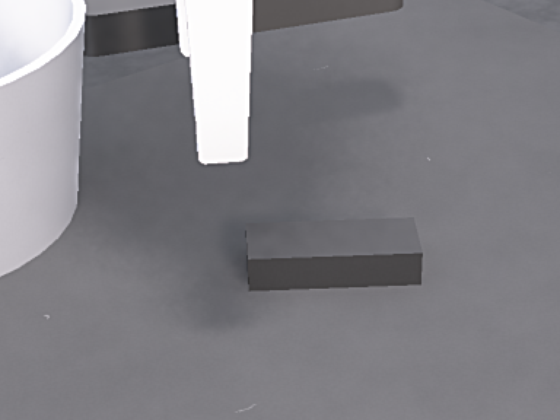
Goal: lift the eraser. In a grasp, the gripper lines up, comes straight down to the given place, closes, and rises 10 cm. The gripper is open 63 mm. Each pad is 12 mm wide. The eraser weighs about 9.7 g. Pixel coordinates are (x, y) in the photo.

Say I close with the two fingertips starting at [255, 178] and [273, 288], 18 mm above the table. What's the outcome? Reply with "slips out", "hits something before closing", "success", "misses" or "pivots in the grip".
misses
